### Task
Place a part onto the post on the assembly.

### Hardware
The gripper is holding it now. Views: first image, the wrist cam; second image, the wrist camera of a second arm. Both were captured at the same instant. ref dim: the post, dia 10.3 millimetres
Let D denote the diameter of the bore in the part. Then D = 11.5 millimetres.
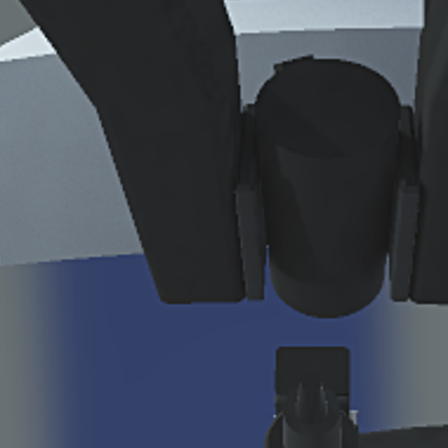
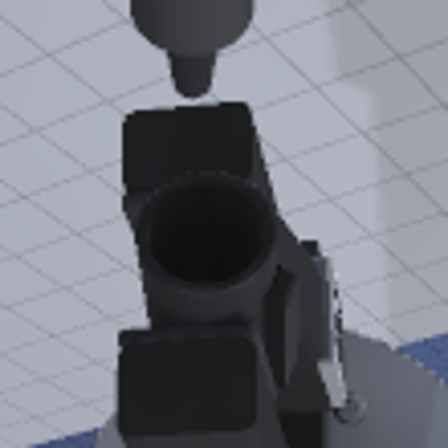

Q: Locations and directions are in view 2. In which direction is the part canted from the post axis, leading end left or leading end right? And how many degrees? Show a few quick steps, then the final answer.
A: Leading end at [205, 231]
20 mm back along its center line: [212, 319]
If it were straight, that would be at [204, 319]
The difference has a component of 8.5 px right
At about 9.21 px/mm, that's 8.5 / 9.21 = 0.9 mm
Its rear end leans asin(0.9 / 20) = 3° that way, so its leading end points left
=> Left, 3°
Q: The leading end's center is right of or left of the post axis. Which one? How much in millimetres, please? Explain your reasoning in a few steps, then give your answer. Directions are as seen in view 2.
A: Leading end at [205, 231], post at [192, 83]
Gap along the axis ≈ 29.2 mm
Pushed straight on, it lands at [208, 58]
Its miss has a component of 15.9 px right
Scale that way ≈ 12.41 px/mm
Offset = 15.9 / 12.41 = 1.3 mm
=> Right, 1.3 mm
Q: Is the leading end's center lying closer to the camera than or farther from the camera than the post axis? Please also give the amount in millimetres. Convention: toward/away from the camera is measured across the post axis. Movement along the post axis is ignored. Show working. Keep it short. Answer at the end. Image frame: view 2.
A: View 2: leading end at [205, 231], post at [192, 83]
View 1: leading end at [327, 271], post at [310, 382]
Let g be the gap along the axis, d the offset away from view 2's camera, and s the offset to the right in view 2
s ≈ 1.3 mm
In view 2 it looks 14.4 mm out along the axis: 0.56 g - 0.83 d + 0.01 s = 14.4
In view 1 it looks 2.5 mm across the axis (right is positive): 1.0 d + 0.03 s = 2.5
Solving: g = 29.3 mm, d = 2.5 mm
=> Farther, 2.5 mm
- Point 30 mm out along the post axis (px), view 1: [307, 276]
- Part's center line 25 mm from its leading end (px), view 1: [327, 129]
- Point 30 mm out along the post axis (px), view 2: [192, 256]
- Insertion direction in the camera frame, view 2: [0.00, -0.40, -0.92]
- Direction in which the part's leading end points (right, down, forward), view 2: [-0.05, -0.40, -0.91]
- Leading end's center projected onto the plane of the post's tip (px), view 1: [326, 374]
